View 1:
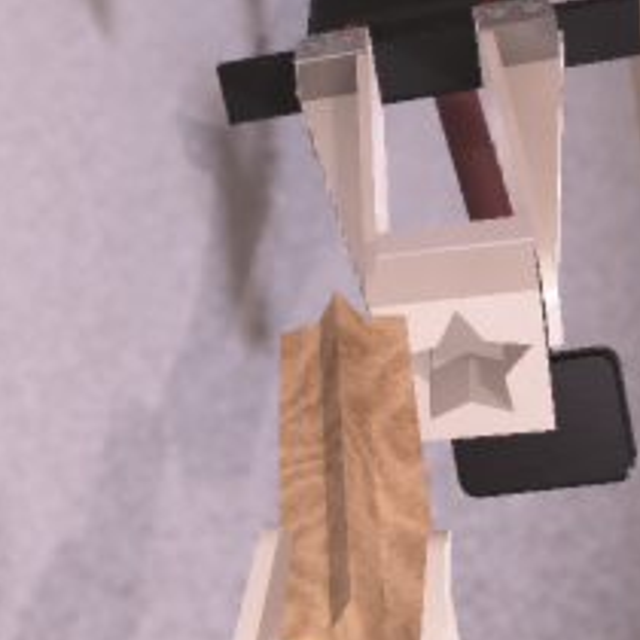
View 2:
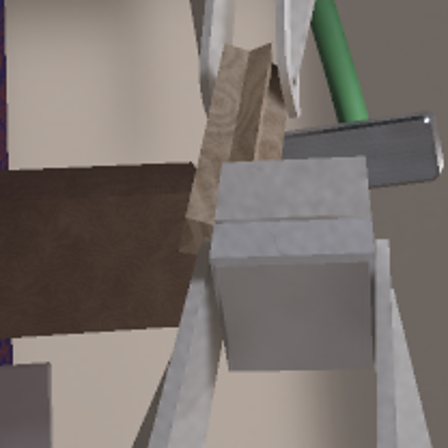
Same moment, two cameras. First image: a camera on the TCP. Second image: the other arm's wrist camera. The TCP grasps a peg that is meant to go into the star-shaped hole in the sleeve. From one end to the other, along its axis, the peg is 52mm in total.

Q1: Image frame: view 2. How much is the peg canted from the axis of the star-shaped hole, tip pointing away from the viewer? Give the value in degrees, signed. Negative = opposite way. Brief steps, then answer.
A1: Tip at (221, 243)
50 mm back along its center line: (251, 74)
If it were straight, that would be at (237, 99)
The difference has a component of 27.9 px toward the viewer
At about 3.41 px/mm, that's 27.9 / 3.41 = 8.2 mm
Its tail end leans asin(8.2 / 50) = 9° that way, so its tip points away from the viewer
So: 9
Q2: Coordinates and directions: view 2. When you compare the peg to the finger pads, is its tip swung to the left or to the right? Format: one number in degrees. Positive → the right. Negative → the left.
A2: -8
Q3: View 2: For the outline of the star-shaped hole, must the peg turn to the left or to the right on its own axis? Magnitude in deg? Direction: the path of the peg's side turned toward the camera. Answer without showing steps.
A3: right, 1°
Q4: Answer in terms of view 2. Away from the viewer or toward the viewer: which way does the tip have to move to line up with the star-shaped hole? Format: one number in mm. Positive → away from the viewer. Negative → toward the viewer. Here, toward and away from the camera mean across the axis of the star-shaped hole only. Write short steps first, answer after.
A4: Tip at (221, 243), star-shaped hole at (298, 216)
Gap along the axis ≈ 6.3 mm
Pushed straight in, it lands at (218, 266)
Its miss has a component of 56.0 px away from the viewer
Scale that way ≈ 3.96 px/mm
Offset = 56.0 / 3.96 = 14.1 mm
So: -14.1
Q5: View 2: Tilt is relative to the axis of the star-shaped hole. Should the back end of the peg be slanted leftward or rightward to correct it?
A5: It should be slanted leftward.
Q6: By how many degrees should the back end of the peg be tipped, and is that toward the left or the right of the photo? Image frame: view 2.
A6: 3°, toward the left.
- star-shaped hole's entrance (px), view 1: (465, 370)
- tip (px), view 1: (345, 340)
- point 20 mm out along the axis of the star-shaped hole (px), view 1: (467, 454)
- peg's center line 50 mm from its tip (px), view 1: (363, 633)
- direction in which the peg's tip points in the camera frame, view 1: [0.00, -0.63, 0.78]
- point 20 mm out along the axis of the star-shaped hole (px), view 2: (298, 148)
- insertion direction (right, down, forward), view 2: [-0.06, 0.52, -0.85]
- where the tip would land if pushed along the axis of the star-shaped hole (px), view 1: (348, 316)
